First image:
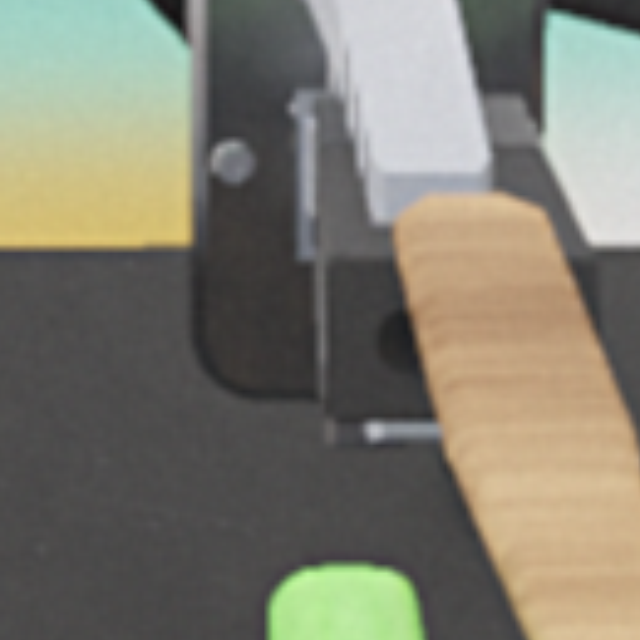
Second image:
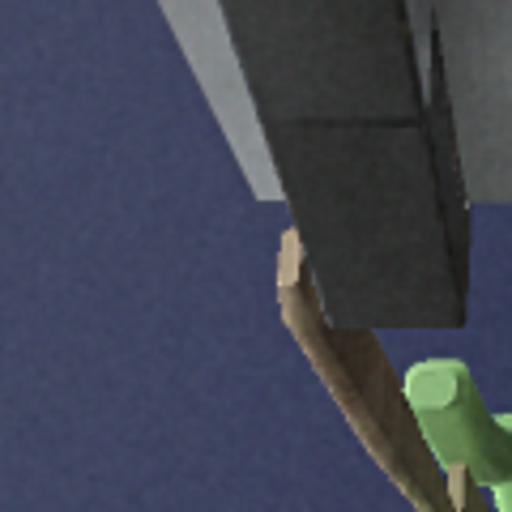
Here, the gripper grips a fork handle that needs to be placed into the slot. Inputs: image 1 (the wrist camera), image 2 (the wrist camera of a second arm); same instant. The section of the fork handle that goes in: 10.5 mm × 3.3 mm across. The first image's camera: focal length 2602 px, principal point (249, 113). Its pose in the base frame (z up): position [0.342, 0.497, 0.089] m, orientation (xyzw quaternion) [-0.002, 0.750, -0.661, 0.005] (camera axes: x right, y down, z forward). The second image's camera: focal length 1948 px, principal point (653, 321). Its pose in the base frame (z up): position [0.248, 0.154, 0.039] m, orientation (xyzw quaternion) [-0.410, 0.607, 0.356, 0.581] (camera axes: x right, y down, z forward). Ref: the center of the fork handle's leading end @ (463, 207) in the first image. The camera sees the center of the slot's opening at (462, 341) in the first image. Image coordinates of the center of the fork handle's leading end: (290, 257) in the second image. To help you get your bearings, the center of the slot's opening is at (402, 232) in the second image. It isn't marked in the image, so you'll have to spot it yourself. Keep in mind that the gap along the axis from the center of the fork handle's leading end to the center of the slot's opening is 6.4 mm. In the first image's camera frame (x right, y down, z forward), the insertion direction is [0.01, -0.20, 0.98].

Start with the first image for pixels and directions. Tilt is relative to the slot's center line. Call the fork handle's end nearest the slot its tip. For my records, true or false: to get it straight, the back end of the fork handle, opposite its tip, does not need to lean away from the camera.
True
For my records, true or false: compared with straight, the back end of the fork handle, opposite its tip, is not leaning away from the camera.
False
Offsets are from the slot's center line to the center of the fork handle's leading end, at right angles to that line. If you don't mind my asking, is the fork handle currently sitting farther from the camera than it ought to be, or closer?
closer
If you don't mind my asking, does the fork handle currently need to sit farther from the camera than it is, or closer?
farther
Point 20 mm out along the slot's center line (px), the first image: (484, 430)
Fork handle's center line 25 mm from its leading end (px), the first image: (514, 361)
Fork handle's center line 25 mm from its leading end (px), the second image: (358, 372)
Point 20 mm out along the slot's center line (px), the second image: (424, 323)
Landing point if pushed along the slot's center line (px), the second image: (278, 226)
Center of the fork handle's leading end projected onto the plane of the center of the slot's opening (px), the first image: (457, 186)
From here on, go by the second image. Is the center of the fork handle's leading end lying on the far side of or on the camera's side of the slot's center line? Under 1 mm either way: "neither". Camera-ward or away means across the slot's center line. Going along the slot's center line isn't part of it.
Far side
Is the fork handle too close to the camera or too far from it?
Too far
